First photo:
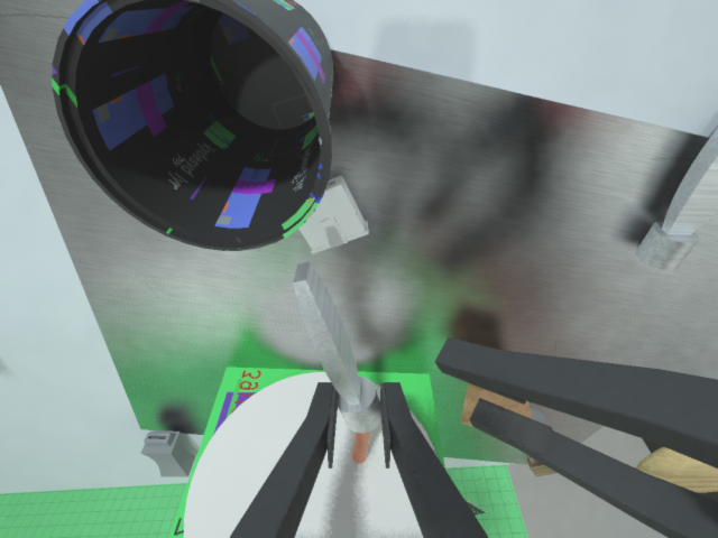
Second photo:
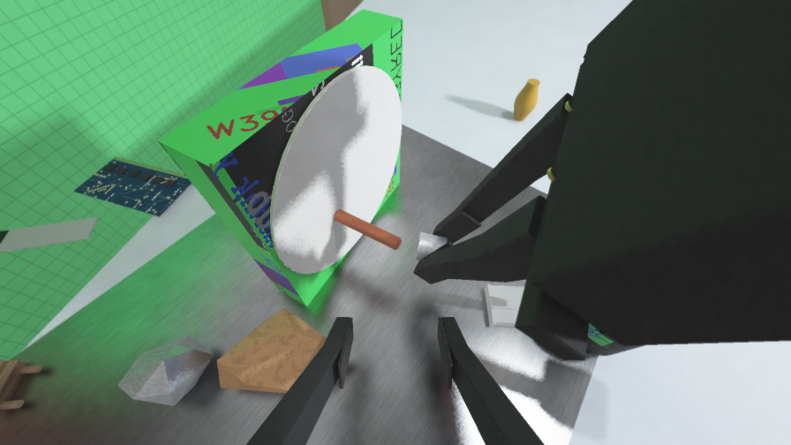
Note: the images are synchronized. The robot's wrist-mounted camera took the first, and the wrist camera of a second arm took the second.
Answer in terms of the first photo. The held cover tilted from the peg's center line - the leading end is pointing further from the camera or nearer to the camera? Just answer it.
nearer
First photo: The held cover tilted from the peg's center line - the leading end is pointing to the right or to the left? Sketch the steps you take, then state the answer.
Leading end at (364, 414)
50 mm back along its center line: (330, 338)
If it were straight, that would be at (373, 343)
The difference has a component of 43.5 px to the left
At about 2.77 px/mm, that's 43.5 / 2.77 = 15.7 mm
Its tail end leans asin(15.7 / 50) = 18° that way, so its leading end points to the right
Answer: right
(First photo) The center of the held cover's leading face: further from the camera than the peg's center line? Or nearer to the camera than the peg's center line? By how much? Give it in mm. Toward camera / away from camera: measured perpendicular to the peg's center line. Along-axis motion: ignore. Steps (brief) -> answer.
The first photo: leading end at (364, 414), peg at (364, 415)
The second photo: leading end at (417, 246), peg at (399, 244)
Let g be the gap along the axis, d the offset away from the first photo's camera, and s the offset to the right in the first photo
s ≈ -0.3 mm
In the first photo it looks 0.4 mm out along the axis: 0.47 g + 0.88 d = 0.4
In the second photo it looks 10.0 mm out along the axis: 0.97 g + 0.19 d - 0.14 s = 10.0
Solving: g = 11.4 mm, d = -5.6 mm
Answer: nearer, 5.6 mm
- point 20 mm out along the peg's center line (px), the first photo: (367, 392)
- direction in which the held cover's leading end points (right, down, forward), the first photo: [0.25, 0.79, 0.56]
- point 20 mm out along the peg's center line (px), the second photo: (429, 259)
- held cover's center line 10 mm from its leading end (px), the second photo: (434, 250)
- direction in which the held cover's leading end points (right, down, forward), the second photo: [-0.98, -0.21, 0.04]
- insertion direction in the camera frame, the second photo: [-0.87, -0.40, 0.28]
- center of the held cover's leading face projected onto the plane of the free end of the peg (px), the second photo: (400, 238)
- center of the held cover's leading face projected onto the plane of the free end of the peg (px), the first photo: (362, 426)
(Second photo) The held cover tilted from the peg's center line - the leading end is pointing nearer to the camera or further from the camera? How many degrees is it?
nearer, 13°
